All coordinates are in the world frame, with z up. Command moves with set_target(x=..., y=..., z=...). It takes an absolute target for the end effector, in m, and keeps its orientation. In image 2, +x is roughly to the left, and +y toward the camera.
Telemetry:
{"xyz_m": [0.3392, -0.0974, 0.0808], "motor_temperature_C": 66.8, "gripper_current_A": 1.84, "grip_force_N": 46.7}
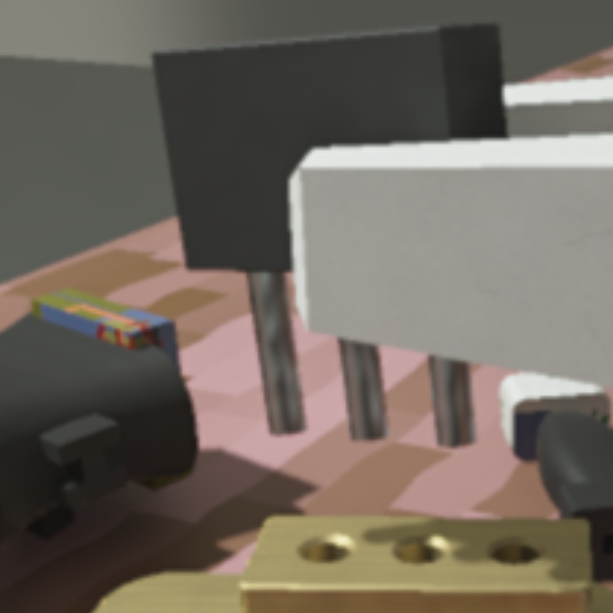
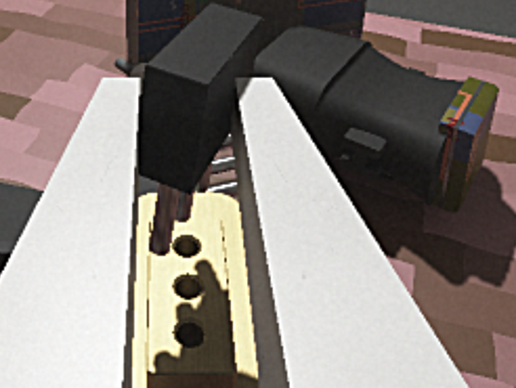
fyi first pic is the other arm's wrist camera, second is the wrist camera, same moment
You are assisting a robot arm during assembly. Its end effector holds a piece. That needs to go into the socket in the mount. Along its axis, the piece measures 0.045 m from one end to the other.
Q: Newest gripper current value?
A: 1.84 A
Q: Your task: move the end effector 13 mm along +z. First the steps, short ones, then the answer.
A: Now at [0.3392, -0.0974, 0.0808]
Move by [0.0000, 0.0000, 0.0130]
x: 0.3392 + 0.0000 = 0.3392
y: -0.0974 + 0.0000 = -0.0974
z: 0.0808 + 0.0130 = 0.0938
=> set_target(x=0.3392, y=-0.0974, z=0.0938)
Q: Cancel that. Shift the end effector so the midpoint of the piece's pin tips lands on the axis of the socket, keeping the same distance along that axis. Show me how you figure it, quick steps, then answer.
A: Now at [0.3392, -0.0974, 0.0808]
Move by [-0.0018, 0.0052, 0.0000]
x: 0.3392 - 0.0018 = 0.3374
y: -0.0974 + 0.0052 = -0.0922
z: 0.0808 + 0.0000 = 0.0808
=> set_target(x=0.3374, y=-0.0922, z=0.0808)
